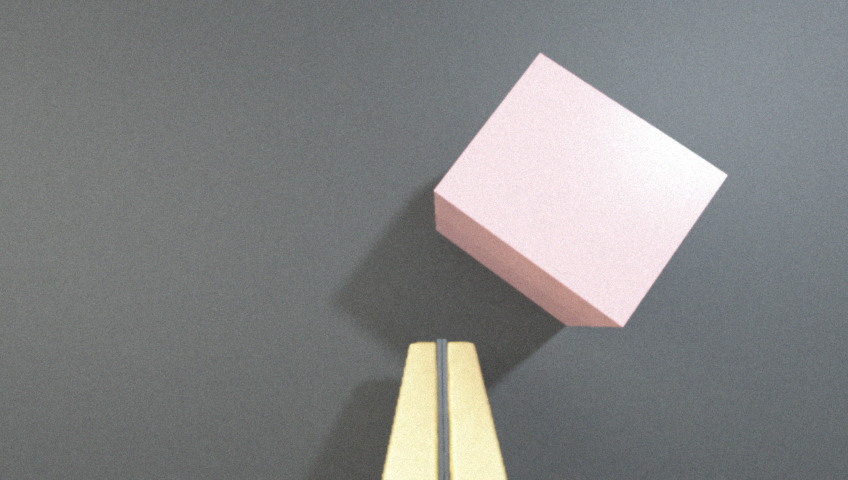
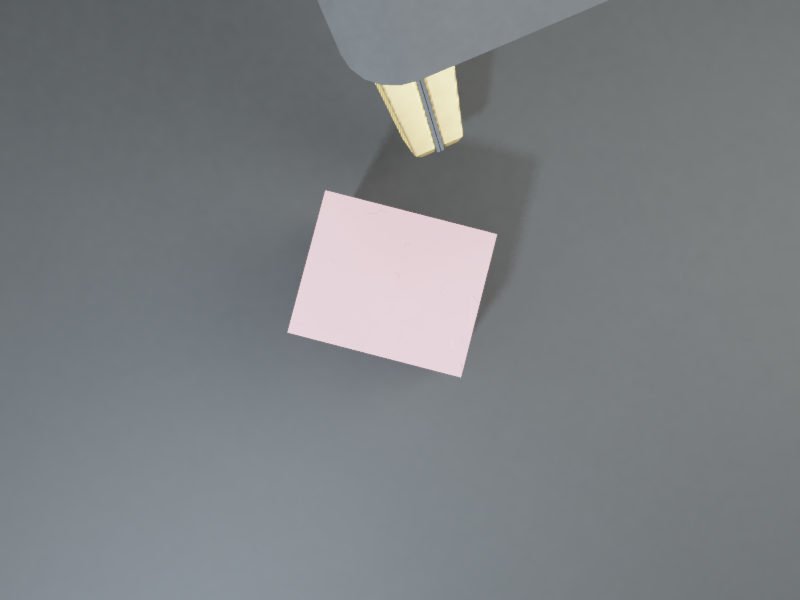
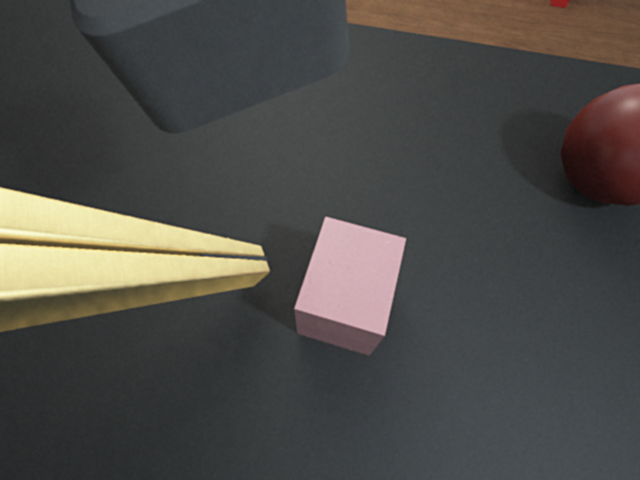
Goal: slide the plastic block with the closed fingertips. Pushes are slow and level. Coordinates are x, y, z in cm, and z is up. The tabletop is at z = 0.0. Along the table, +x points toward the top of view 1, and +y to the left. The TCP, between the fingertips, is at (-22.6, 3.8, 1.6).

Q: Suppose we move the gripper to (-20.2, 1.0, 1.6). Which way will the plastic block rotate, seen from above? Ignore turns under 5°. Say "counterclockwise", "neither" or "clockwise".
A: counterclockwise

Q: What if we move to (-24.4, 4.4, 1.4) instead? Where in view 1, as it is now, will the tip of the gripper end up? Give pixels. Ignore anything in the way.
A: (419, 433)
